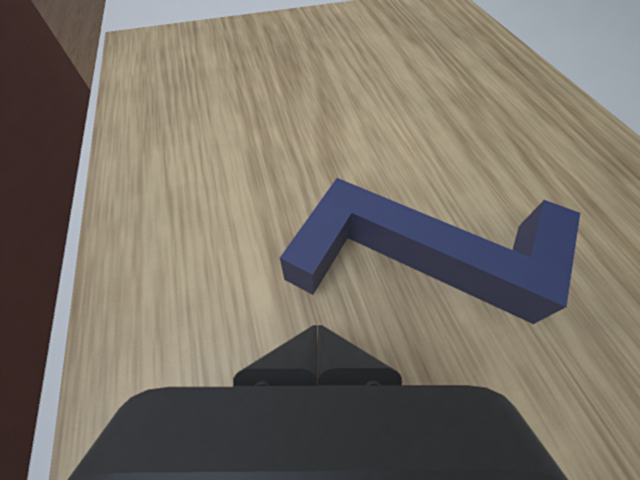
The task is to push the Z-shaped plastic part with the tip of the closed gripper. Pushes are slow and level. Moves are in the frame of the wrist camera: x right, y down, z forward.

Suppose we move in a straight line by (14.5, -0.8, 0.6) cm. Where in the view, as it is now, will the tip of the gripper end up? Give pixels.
(609, 314)

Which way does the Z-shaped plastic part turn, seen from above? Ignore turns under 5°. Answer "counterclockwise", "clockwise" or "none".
none
